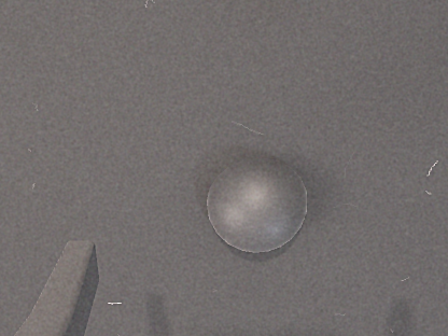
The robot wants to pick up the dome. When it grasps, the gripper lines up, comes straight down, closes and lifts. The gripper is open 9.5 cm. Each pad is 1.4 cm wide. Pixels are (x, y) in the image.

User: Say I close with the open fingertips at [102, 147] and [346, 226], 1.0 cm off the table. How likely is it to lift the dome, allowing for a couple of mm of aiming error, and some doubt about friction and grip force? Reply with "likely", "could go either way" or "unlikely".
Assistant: could go either way
